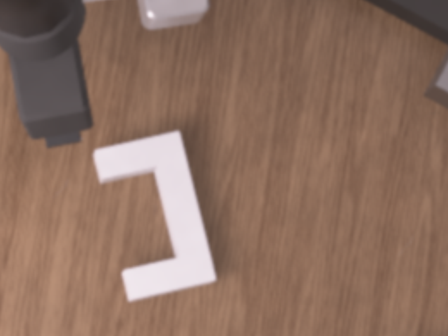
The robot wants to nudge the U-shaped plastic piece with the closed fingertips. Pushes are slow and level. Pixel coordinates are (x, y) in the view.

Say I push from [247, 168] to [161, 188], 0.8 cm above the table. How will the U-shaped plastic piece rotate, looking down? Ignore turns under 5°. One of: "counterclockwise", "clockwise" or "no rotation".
counterclockwise
